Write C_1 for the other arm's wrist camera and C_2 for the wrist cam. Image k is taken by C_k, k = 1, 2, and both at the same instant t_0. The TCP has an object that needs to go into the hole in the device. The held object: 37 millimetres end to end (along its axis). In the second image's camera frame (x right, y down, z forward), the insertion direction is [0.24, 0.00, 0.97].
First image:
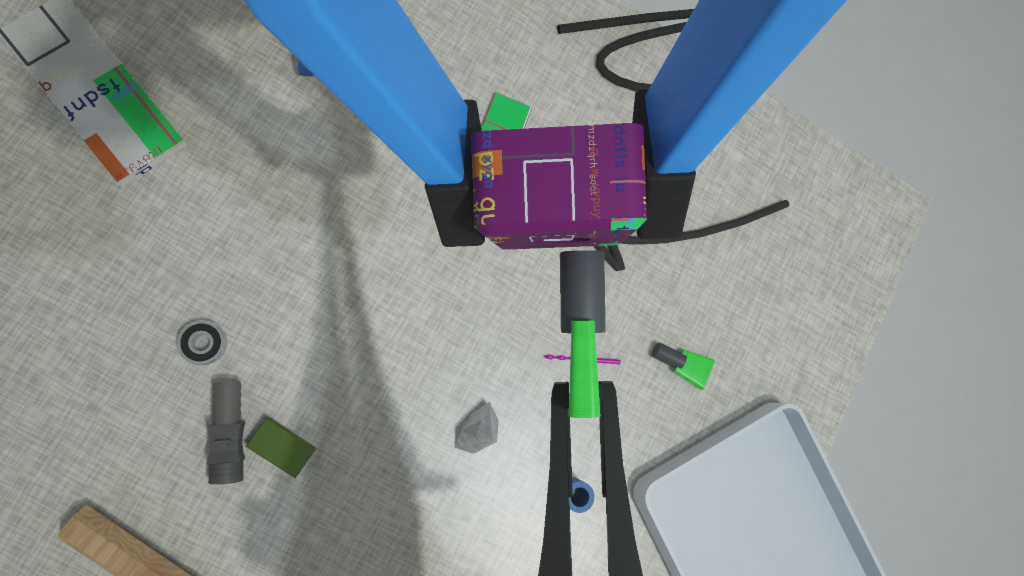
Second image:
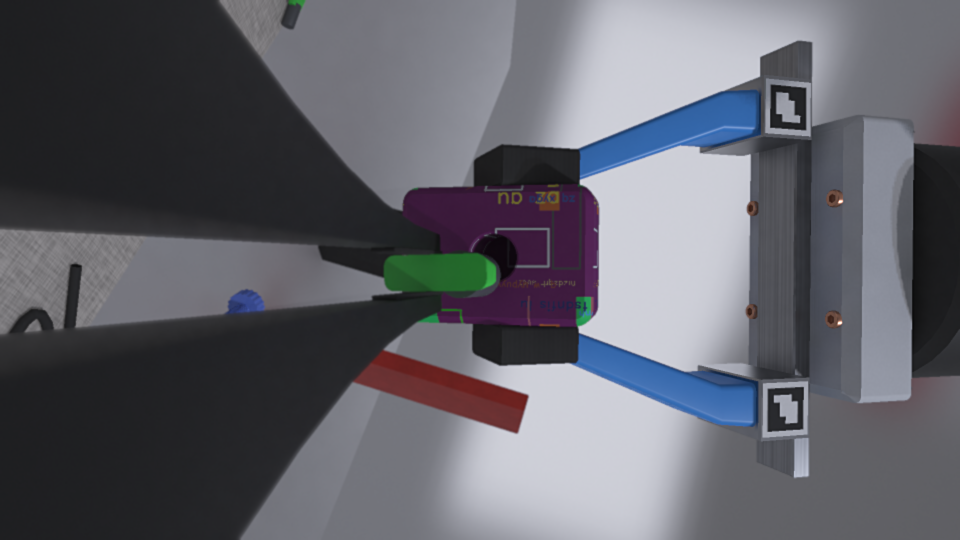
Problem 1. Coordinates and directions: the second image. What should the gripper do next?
Move the object 2.7 mm right and 4.4 mm toward the top of the picture. Then guide it straight in.
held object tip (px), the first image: (581, 251)
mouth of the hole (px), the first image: (562, 240)
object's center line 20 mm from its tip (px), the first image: (583, 336)
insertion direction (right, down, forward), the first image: [-0.03, -1.00, 0.01]
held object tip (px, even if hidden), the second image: (479, 275)
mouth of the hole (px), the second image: (492, 257)
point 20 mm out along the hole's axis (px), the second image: (473, 255)
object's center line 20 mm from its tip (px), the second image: (458, 274)
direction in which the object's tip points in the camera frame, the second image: [0.24, 0.02, 0.97]
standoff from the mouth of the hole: 2.6 mm
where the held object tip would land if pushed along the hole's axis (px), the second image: (482, 275)
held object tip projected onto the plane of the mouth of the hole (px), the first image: (581, 240)
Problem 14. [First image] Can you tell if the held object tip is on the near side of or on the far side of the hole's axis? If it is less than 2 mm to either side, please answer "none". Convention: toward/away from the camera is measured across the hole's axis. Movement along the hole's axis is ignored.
far side
